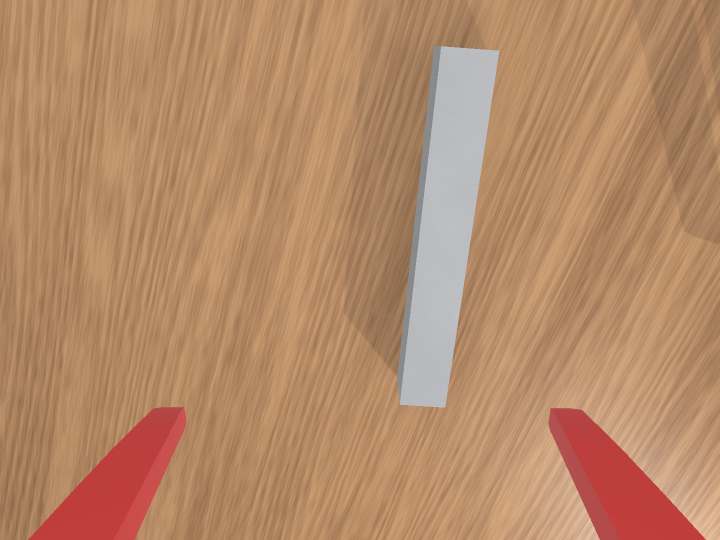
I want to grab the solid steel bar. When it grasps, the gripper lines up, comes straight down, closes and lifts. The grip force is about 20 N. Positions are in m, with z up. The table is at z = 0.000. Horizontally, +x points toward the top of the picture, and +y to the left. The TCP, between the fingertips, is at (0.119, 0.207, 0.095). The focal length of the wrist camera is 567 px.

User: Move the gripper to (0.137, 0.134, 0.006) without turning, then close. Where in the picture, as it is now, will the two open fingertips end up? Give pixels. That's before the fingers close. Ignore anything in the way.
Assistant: (450, 226) and (683, 226)

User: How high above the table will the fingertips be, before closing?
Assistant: 0.006 m

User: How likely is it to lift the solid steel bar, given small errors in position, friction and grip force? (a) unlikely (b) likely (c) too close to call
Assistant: a

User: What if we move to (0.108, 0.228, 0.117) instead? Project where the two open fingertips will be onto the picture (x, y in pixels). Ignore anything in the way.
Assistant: (56, 527) and (470, 529)

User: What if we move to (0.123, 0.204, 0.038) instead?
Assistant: (245, 297) and (508, 298)

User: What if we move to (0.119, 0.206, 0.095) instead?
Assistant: (187, 414) and (550, 415)

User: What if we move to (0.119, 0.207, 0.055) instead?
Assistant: (224, 334) and (509, 334)

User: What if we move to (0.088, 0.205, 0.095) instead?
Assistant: (205, 515) and (540, 517)

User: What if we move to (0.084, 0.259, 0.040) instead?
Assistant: (94, 402) and (337, 402)

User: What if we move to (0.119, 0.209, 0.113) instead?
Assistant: (150, 469) and (567, 471)
